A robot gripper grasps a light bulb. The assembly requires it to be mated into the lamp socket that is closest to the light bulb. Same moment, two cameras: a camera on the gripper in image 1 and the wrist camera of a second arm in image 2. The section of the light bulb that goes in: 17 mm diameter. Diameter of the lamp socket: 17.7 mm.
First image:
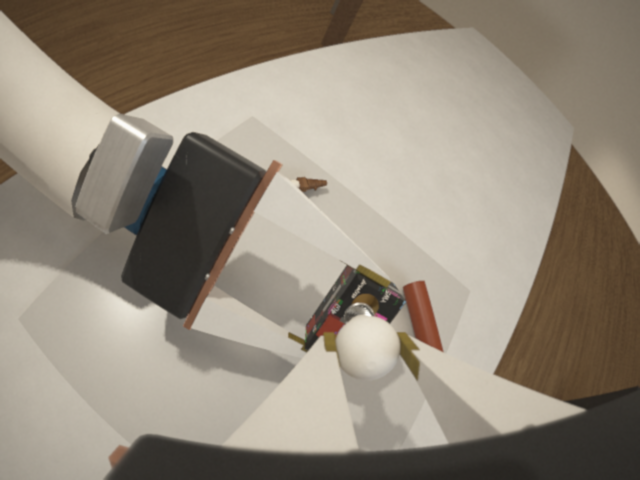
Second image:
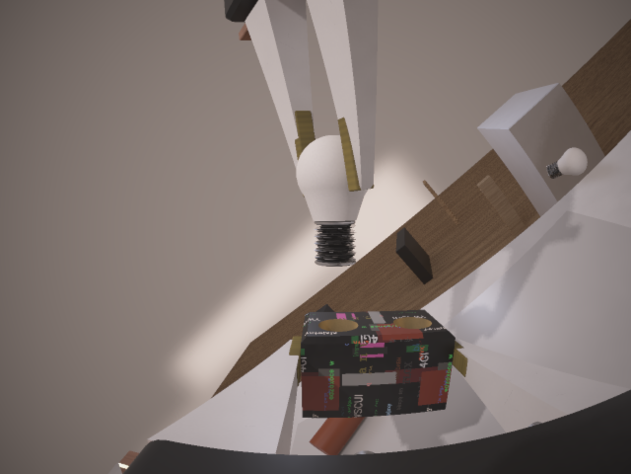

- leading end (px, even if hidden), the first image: (359, 316)
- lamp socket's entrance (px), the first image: (365, 306)
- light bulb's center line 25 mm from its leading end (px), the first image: (364, 337)
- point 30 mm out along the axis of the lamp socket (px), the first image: (372, 327)
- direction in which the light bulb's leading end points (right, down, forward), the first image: [-0.01, -0.18, 0.98]
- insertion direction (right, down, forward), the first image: [-0.02, -0.20, 0.98]
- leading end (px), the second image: (335, 263)
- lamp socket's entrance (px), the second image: (338, 325)
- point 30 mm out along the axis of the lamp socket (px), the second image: (338, 258)
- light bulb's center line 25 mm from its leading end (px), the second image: (334, 200)
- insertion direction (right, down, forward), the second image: [0.00, 1.00, 0.04]
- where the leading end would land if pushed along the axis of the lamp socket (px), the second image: (334, 332)
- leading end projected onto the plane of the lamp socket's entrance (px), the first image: (353, 296)
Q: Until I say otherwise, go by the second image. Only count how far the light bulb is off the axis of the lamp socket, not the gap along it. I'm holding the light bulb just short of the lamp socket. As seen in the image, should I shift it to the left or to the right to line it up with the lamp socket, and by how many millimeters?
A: To the right, 1.5 mm
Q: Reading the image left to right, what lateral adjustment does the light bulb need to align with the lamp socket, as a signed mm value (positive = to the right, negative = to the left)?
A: +1.5 mm
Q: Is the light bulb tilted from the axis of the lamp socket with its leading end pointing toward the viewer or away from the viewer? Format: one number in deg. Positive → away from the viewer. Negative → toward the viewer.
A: 1
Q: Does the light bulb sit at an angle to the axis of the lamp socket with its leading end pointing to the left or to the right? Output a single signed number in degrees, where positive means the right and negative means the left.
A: 1
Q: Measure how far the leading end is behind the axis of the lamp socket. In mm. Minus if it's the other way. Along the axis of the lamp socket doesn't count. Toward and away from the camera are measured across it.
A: -10.3
